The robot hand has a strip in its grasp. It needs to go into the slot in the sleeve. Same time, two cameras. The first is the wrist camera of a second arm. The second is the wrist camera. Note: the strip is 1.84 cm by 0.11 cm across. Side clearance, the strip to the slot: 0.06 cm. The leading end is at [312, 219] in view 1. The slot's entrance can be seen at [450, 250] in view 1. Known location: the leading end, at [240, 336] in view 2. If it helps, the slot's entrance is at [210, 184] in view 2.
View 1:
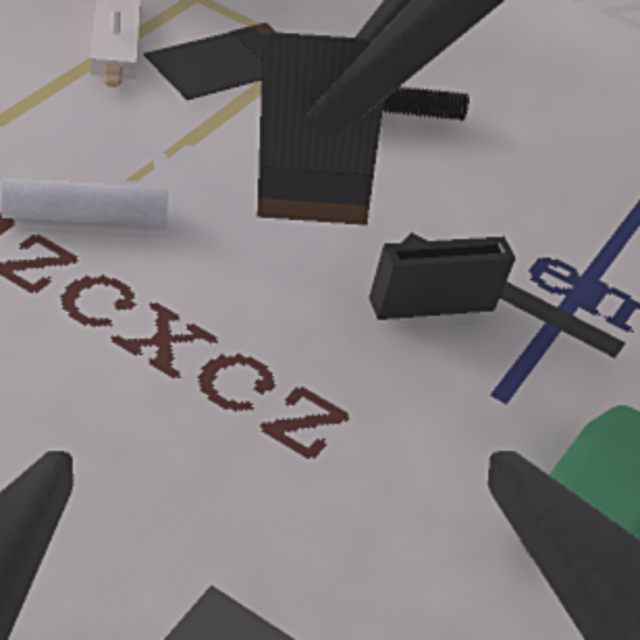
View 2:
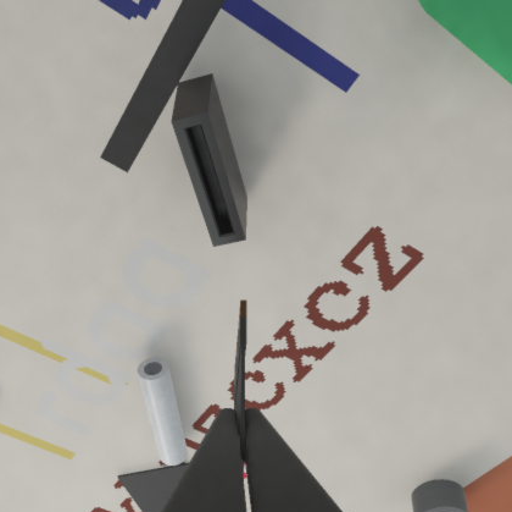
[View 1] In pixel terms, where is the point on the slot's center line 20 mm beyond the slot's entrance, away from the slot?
[483, 155]
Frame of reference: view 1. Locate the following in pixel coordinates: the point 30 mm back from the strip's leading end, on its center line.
[326, 54]
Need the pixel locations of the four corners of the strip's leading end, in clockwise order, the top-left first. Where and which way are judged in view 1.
[257, 213], [367, 221], [367, 225], [256, 217]
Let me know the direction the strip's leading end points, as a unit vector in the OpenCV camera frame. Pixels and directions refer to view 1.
[-0.01, 0.58, 0.81]
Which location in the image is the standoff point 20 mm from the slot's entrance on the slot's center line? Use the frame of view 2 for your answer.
[203, 260]
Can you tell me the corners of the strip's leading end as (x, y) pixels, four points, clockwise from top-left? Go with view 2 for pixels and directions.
[240, 299], [246, 300], [239, 369], [234, 369]
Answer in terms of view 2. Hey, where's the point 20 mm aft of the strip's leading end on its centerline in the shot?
[239, 426]
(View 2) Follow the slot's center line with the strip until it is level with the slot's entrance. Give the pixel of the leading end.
[241, 310]
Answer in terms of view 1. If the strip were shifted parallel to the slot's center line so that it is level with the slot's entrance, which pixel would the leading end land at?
[305, 253]
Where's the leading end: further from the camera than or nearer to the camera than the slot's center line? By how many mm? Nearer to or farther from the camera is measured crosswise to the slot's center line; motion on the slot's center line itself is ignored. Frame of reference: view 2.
further, 25.6 mm
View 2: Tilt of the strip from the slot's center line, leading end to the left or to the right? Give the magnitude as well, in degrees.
left, 2°
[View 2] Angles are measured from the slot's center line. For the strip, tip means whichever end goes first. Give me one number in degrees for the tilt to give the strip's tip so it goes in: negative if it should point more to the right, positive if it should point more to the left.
-2°
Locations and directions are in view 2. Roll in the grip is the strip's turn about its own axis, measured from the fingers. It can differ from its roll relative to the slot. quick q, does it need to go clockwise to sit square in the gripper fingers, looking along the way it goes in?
no
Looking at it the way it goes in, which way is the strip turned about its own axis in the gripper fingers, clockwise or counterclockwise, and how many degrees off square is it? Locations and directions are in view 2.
2° clockwise
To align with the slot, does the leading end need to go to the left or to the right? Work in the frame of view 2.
left
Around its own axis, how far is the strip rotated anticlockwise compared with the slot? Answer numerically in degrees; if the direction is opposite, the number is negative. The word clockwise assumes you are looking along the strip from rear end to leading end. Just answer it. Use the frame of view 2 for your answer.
-18
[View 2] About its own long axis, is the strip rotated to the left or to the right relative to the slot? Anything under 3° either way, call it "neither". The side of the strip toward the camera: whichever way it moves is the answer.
right
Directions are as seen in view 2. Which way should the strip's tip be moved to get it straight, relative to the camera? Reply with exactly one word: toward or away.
away
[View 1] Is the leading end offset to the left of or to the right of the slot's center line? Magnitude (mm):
left, 24.3 mm
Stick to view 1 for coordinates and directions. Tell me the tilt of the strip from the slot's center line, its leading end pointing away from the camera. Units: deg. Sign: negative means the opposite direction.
2
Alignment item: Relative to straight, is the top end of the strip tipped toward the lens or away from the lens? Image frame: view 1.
The top end is tipped 2° toward the lens.
